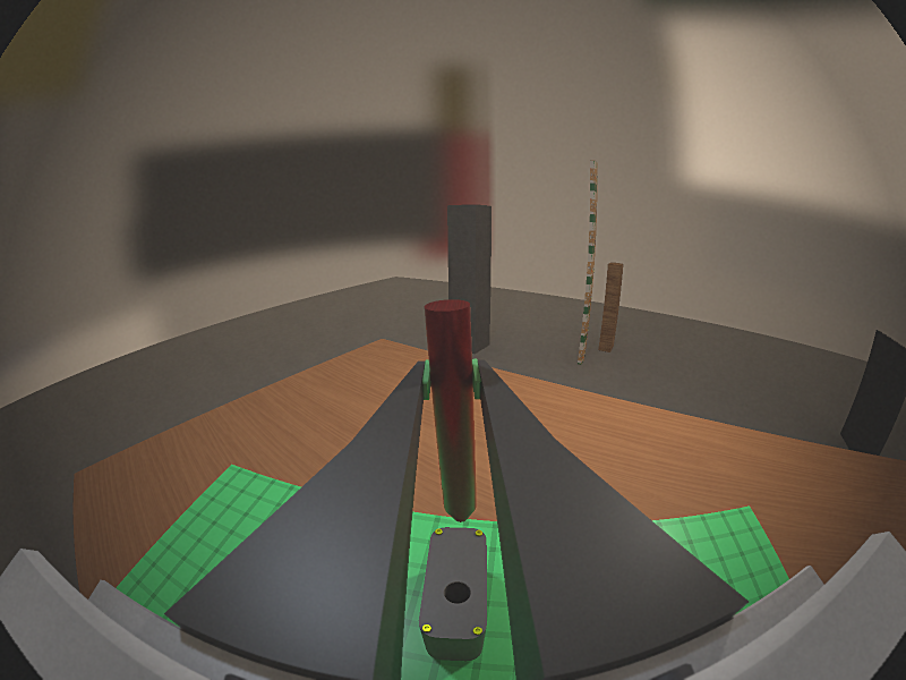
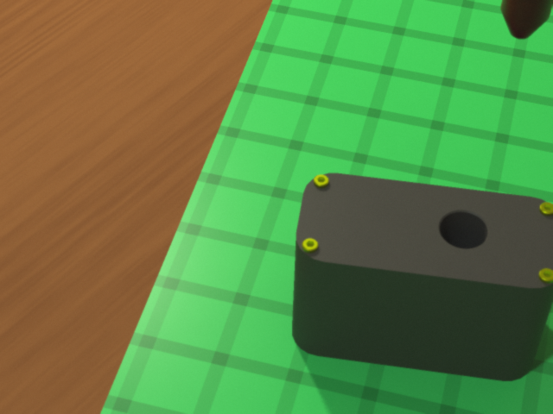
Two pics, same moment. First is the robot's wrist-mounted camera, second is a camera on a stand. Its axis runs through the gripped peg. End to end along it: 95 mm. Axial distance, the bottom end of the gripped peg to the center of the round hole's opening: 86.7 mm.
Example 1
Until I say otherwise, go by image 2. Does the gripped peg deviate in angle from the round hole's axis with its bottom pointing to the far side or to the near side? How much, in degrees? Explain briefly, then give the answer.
Bottom at [520, 31]
10 mm back along its center line: [526, 5]
If it were straight, that would be at [526, 4]
The difference has a component of 0.9 px to the near side
At about 2.28 px/mm, that's 0.9 / 2.28 = 0.4 mm
Its tail end leans asin(0.4 / 10) = 2° that way, so its bottom points to the far side
So: far side, 2°
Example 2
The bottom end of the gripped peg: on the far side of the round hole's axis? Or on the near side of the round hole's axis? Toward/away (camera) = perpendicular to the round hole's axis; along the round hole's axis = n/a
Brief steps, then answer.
Image 2: bottom at [520, 31], round hole at [463, 229]
Image 1: bottom at [460, 516], round hole at [457, 592]
Let g be the gap along the axis, d the offset away from image 2's camera, and s the offset to the right in image 2
s ≈ 4.1 mm
In image 2 it looks 58.6 mm out along the axis: 0.65 g + 0.76 d - 0.01 s = 58.6
In image 1 it looks 2.2 mm across the axis (right is positive): 0.98 d - 0.18 s = 2.2
Solving: g = 86.7 mm, d = 3.0 mm
So: far side
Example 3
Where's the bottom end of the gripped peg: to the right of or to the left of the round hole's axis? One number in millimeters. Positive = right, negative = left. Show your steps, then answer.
Bottom at [520, 31], round hole at [463, 229]
Gap along the axis ≈ 86.7 mm
Pushed straight in, it lands at [477, 225]
Its miss has a component of 12.3 px right
Scale that way ≈ 2.98 px/mm
Offset = 12.3 / 2.98 = 4.1 mm
So: 4.1
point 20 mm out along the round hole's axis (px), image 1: [457, 578]
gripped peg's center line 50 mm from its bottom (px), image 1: [454, 427]
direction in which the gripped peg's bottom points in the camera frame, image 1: [0.05, 0.94, 0.34]
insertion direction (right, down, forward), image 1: [0.01, 0.94, 0.34]
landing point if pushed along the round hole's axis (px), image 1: [460, 598]
